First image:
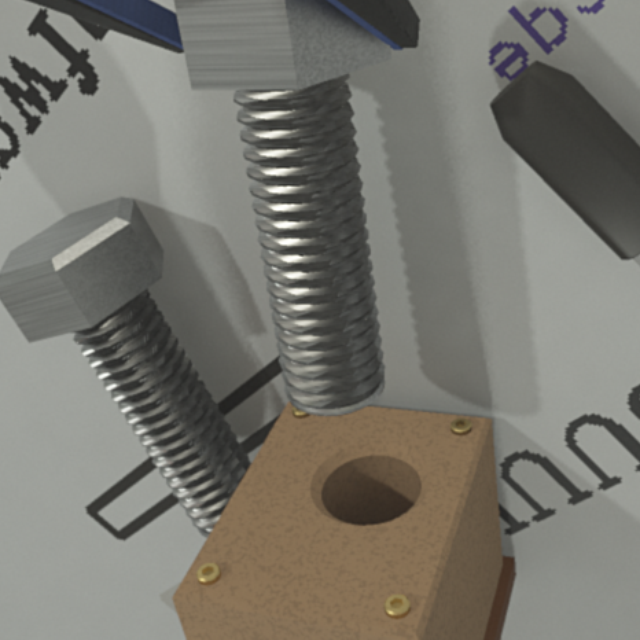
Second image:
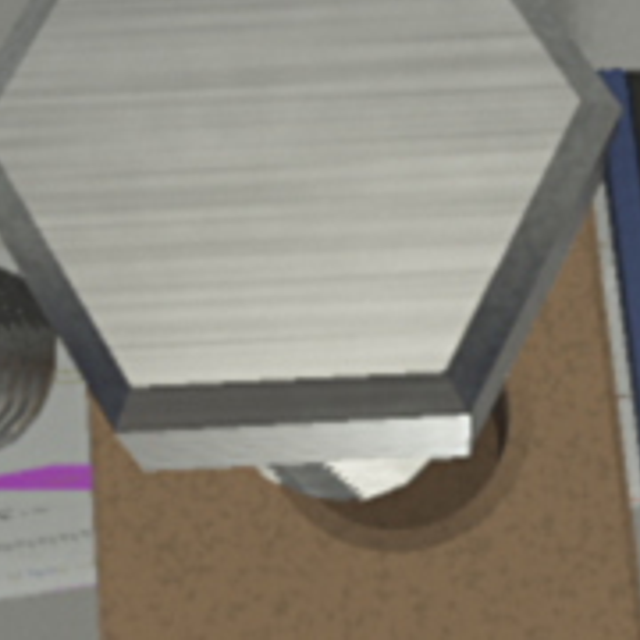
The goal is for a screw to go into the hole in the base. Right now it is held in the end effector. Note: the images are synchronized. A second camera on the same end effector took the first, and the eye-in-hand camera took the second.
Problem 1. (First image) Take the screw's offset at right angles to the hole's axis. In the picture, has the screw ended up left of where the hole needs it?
Yes

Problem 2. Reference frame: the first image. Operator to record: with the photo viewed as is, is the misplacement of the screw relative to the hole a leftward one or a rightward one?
Leftward

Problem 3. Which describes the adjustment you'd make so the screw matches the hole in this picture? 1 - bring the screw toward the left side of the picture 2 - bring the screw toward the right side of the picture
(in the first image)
2

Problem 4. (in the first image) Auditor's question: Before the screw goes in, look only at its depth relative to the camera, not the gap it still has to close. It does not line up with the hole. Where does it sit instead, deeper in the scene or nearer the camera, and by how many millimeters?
Deeper in the scene, 2.1 mm

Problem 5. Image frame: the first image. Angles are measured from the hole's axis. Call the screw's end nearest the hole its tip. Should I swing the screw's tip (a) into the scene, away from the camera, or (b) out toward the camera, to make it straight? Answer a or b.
a

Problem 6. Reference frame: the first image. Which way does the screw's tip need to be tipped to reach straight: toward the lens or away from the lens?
Away from the lens, by 3°.

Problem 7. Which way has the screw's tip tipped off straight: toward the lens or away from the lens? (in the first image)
Toward the lens, by 3°.
